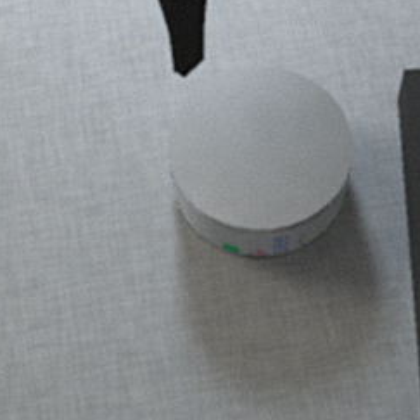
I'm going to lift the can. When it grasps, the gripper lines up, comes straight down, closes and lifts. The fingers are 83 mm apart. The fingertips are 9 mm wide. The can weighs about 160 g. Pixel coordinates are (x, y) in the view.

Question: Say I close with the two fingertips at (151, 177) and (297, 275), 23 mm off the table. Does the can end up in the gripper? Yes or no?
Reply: No
